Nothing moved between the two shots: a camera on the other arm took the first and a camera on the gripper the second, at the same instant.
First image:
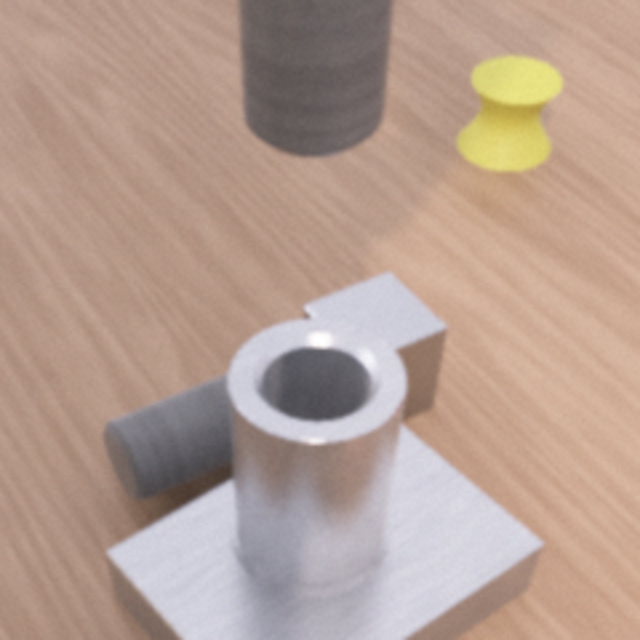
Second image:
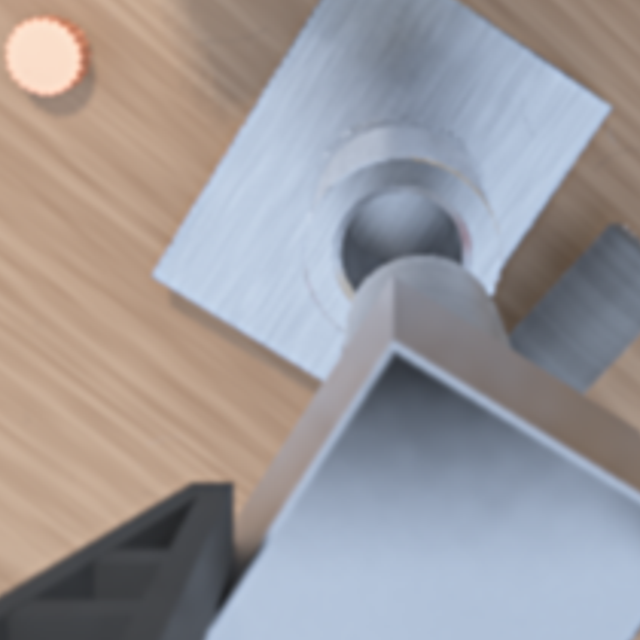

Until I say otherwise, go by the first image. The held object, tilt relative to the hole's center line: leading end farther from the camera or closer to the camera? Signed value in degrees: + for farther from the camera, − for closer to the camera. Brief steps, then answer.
If it were straight, the held object would be seen about 62° from end-on
It's seen about 58° from end-on
Its rear end leans 62 - 58 = 4° closer to the camera, so its leading end points farther from the camera
Answer: 4
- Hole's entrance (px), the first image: x=317, y=376
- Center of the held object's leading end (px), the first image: x=313, y=119
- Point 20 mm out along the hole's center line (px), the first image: x=320, y=307
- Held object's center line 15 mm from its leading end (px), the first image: x=315, y=37
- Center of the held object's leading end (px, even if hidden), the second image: x=422, y=329
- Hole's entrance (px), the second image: x=402, y=256
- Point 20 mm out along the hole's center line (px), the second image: x=403, y=276
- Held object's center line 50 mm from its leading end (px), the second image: x=429, y=400
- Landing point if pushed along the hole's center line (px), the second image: x=414, y=254
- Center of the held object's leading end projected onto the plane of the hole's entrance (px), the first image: x=306, y=375

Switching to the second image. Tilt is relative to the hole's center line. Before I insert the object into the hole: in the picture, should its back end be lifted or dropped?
Dropped

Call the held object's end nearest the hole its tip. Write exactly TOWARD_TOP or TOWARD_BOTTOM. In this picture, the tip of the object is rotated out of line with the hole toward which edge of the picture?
TOWARD_BOTTOM
